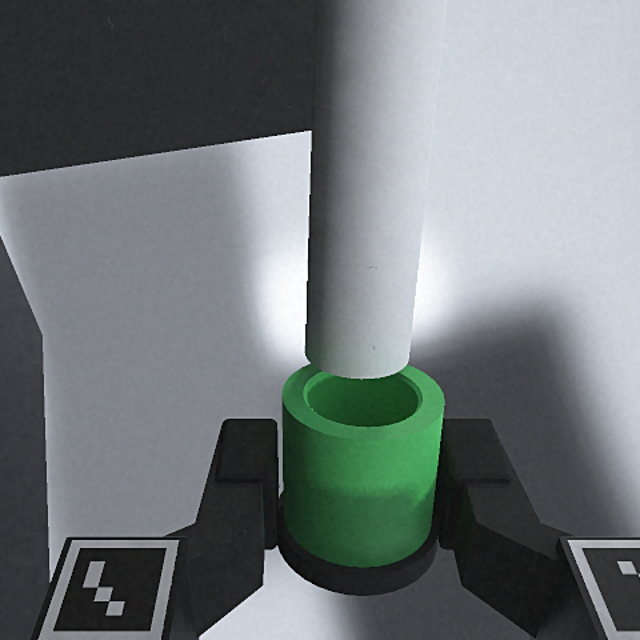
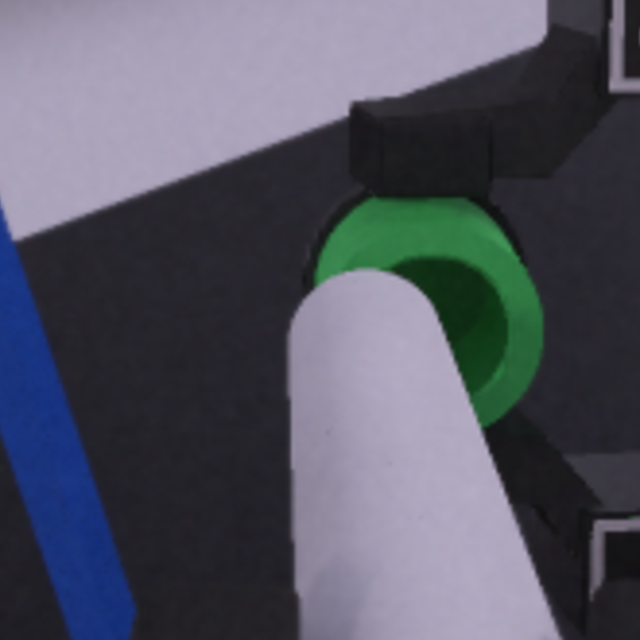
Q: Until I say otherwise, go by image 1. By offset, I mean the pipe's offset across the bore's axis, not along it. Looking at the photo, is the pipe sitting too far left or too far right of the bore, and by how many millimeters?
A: Too far left, 1 mm

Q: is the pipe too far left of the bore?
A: yes

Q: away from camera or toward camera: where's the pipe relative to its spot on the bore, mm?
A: away from camera, 8 mm

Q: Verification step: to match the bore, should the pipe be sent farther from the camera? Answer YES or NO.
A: NO

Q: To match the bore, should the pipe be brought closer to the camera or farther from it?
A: Closer
